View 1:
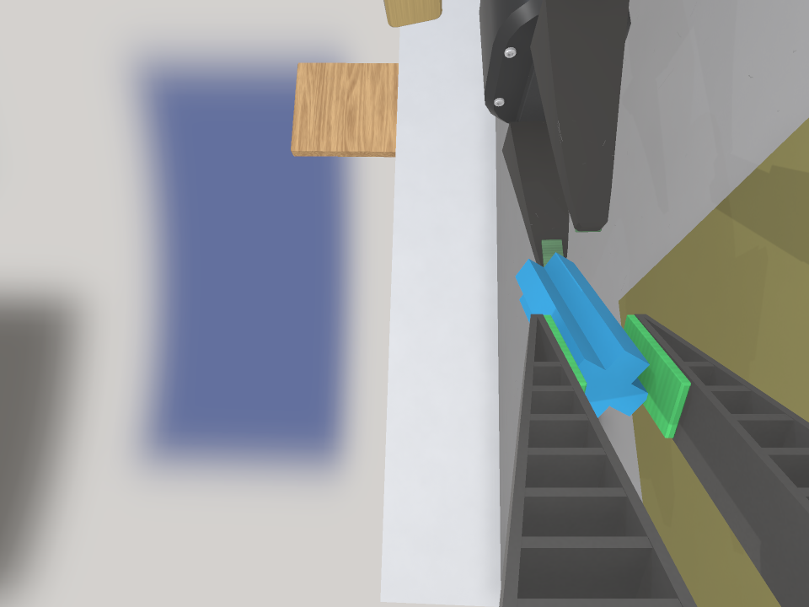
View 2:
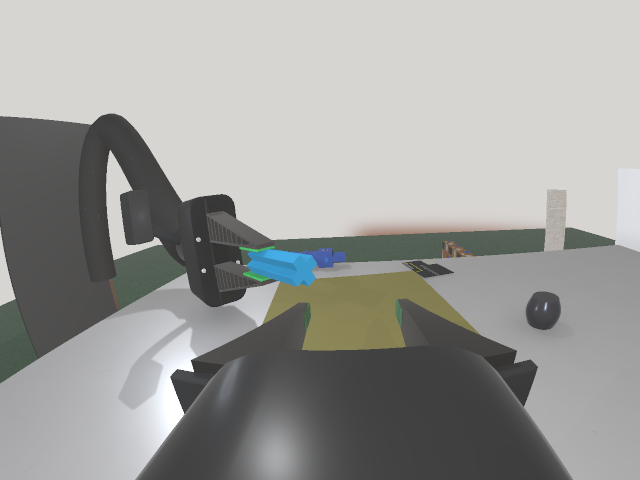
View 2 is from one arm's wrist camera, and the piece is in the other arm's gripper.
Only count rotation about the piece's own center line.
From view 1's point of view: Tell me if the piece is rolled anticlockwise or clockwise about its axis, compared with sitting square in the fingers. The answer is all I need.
Clockwise
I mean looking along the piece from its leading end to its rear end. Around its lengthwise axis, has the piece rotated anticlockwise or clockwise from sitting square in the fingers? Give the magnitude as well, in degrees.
30° anticlockwise
